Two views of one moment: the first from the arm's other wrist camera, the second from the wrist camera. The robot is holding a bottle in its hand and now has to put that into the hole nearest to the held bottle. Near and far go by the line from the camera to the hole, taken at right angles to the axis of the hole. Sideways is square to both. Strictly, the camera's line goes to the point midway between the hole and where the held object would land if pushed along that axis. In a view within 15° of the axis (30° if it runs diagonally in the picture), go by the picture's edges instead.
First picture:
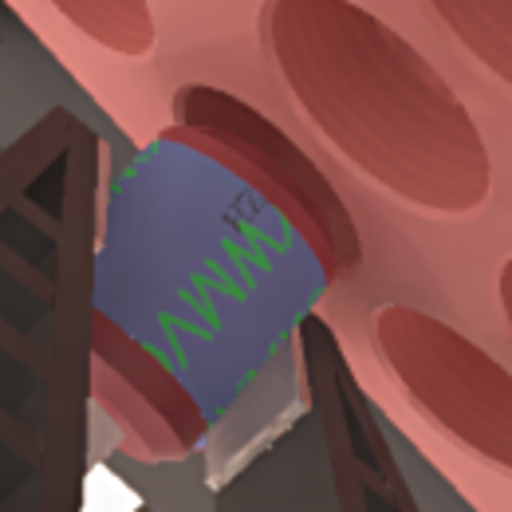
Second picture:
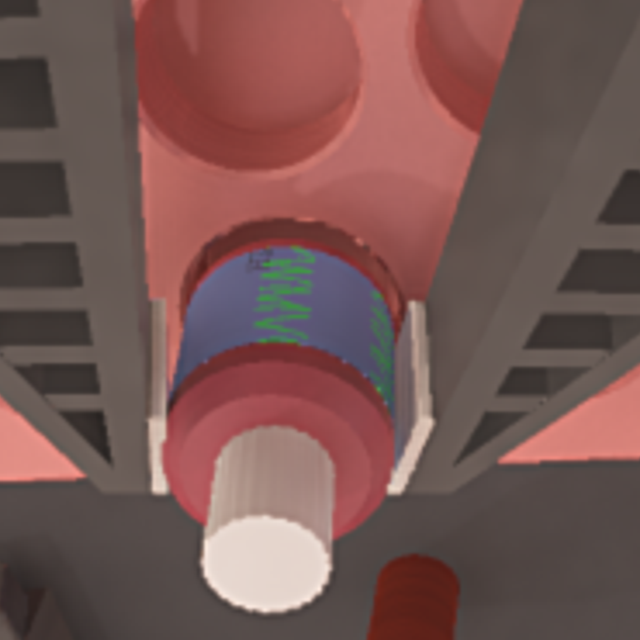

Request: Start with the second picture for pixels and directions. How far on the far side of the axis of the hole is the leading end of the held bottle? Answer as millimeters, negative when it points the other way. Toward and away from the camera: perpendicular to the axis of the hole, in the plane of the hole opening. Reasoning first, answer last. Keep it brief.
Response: The second picture: leading end at (290, 318), hole at (291, 317)
The first picture: leading end at (259, 190), hole at (264, 184)
Let g be the gap along the axis, d the offset away from the second picture's camera, and s the offset to the right in the second picture
s ≈ -0.1 mm
In the second picture it looks 0.1 mm out along the axis: 0.54 g + 0.84 d = 0.1
In the first picture it looks 0.7 mm out along the axis: 0.93 g + 0.33 d + 0.16 s = 0.7
Solving: g = 0.9 mm, d = -0.5 mm
=> -0.5
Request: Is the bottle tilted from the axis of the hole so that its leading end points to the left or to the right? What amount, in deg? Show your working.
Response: Leading end at (290, 318)
30 mm back along its center line: (271, 507)
If it were straight, that would be at (236, 502)
The difference has a component of 35.5 px to the right
At about 11.84 px/mm, that's 35.5 / 11.84 = 3.0 mm
Its tail end leans asin(3.0 / 30) = 6° that way, so its leading end points to the left
=> Left, 6°
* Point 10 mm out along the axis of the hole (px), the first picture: (188, 256)
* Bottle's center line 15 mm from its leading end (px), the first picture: (154, 312)
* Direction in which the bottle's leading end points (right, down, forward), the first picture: [0.64, -0.65, 0.41]
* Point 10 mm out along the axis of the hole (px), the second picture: (276, 371)
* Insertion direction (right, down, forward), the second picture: [0.21, -0.62, 0.76]
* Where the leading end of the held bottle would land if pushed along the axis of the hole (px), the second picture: (292, 313)
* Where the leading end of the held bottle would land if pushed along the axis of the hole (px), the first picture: (267, 183)
